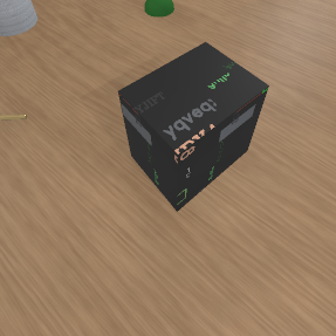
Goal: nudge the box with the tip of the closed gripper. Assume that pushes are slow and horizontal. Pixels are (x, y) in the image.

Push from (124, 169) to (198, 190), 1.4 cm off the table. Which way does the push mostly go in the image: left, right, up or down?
right

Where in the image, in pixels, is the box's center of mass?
(191, 125)

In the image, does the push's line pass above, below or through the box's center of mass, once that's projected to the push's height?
Below it

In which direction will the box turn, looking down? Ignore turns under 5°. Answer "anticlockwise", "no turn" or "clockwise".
anticlockwise
